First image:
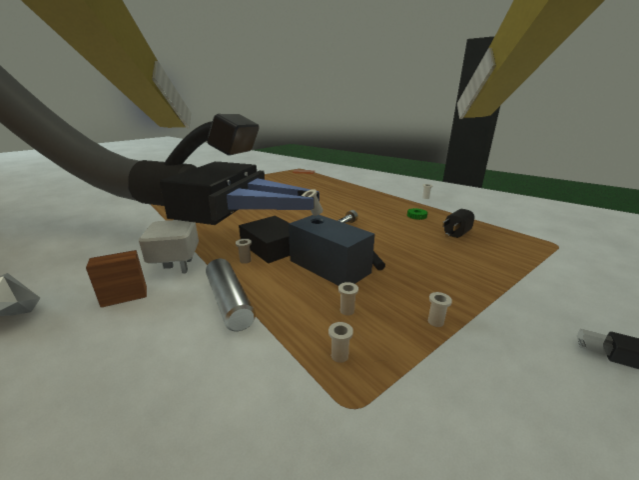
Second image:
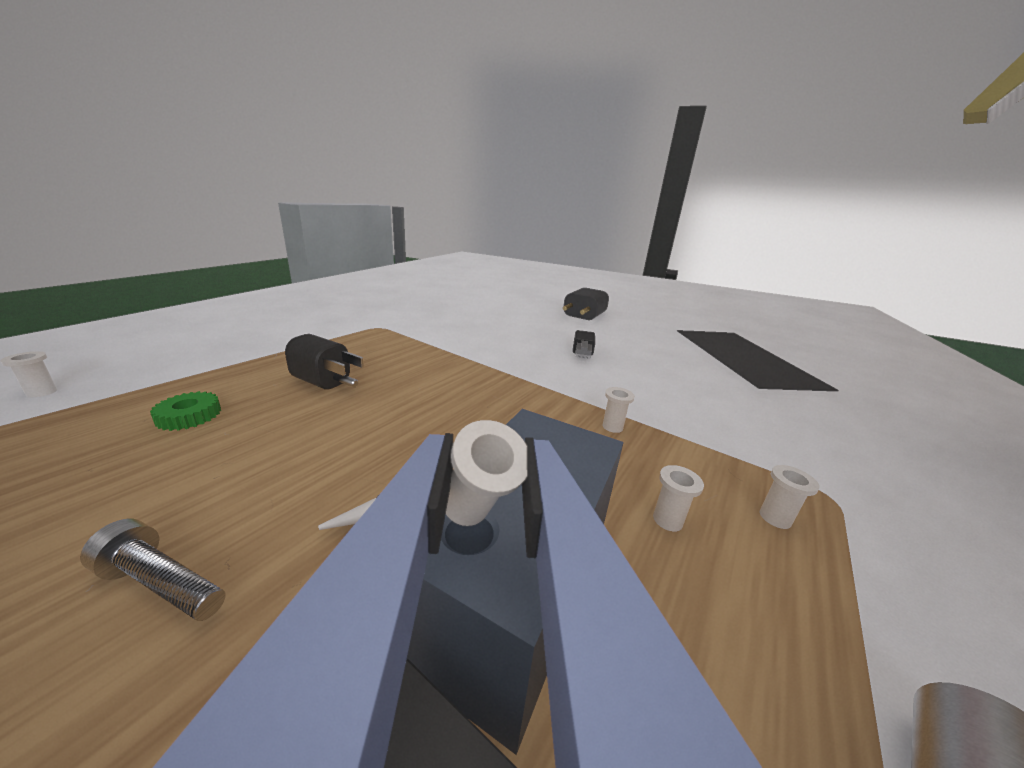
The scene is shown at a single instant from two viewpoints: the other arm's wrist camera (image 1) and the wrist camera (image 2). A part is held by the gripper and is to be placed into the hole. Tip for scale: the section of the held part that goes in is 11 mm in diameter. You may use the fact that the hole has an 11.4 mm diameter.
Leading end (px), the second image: [466, 500]
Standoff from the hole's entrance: 8.6 mm
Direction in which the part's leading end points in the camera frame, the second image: [-0.31, 0.66, 0.68]
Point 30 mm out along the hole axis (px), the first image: [317, 190]
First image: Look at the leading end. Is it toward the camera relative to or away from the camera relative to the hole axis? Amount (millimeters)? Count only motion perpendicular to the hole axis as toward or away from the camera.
Away, 0.9 mm
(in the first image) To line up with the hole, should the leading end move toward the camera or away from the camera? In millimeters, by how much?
Toward, 0.9 mm
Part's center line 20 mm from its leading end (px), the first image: [309, 194]
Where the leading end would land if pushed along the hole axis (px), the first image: [317, 220]
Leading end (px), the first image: [317, 212]
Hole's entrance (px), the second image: [469, 529]
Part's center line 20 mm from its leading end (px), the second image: [491, 455]
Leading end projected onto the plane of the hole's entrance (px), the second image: [465, 528]
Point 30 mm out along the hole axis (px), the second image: [473, 419]
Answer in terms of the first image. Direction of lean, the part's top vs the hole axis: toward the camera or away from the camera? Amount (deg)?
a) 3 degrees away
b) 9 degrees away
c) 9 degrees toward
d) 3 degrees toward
c
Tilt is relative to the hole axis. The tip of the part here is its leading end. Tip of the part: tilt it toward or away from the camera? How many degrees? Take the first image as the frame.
Toward, 9°
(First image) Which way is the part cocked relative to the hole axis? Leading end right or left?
Right
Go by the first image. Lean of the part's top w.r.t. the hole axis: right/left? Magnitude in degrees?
Left, 23 degrees
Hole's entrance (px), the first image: [317, 221]
